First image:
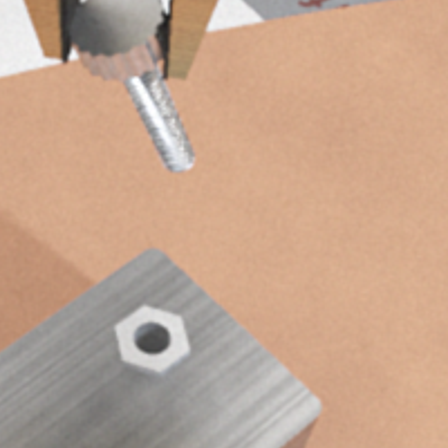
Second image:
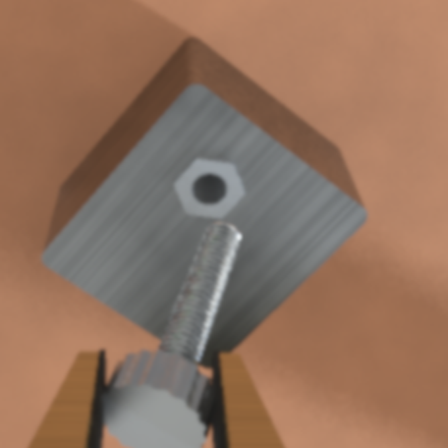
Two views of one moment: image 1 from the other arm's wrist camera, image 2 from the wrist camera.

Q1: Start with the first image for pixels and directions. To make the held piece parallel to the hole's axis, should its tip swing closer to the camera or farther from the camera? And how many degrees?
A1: 8° closer
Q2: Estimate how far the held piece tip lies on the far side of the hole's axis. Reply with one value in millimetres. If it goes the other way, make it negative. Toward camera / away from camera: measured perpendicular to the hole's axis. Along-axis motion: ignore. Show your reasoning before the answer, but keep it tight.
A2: The first image: tip at (178, 159), hole at (152, 338)
The second image: tip at (223, 235), hole at (209, 189)
Let g be the gap along the axis, d the offset away from the first image's camera, and s the offset to the right in the first image
s ≈ 1.2 mm
In the first image it looks 31.1 mm out along the axis: 0.52 g + 0.86 d = 31.1
In the second image it looks 7.7 mm out along the axis: 0.47 g - 0.88 d + 0.03 s = 7.7
Solving: g = 39.4 mm, d = 12.3 mm
Final answer: 12.3
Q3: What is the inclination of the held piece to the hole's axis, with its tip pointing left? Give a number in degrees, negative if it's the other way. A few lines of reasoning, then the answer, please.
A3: Tip at (178, 159)
30 mm back along its center line: (130, 51)
If it were straight, that would be at (193, 31)
The difference has a component of 60.9 px left
At about 6.74 px/mm, that's 60.9 / 6.74 = 9.0 mm
Its tail end leans asin(9.0 / 30) = 17° that way, so its tip points right
Final answer: -17
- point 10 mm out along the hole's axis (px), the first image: (155, 310)
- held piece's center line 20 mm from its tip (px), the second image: (190, 323)
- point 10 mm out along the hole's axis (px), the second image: (211, 212)
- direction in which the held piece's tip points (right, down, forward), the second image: [0.28, -0.52, 0.81]
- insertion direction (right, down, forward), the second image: [-0.01, -0.40, 0.92]
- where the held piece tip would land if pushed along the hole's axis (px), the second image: (212, 135)
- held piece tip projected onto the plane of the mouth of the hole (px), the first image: (164, 286)
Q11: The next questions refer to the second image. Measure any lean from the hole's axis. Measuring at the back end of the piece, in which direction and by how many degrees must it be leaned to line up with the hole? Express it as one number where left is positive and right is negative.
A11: -18°
